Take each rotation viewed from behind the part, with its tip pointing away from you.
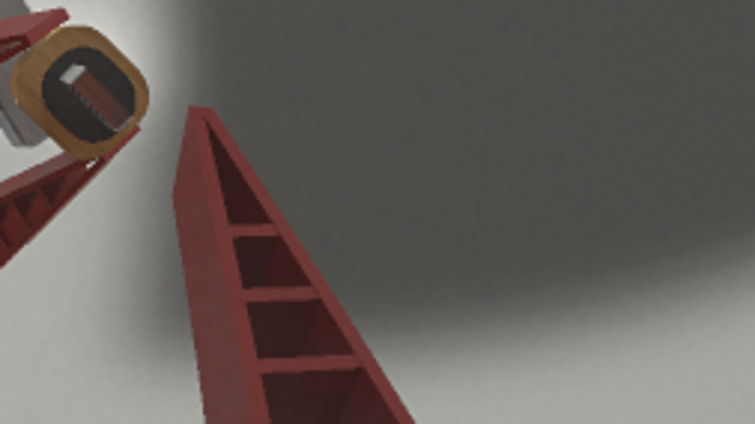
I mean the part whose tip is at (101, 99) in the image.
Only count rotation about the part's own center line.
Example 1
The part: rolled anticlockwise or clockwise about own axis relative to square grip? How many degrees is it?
Clockwise, 12°
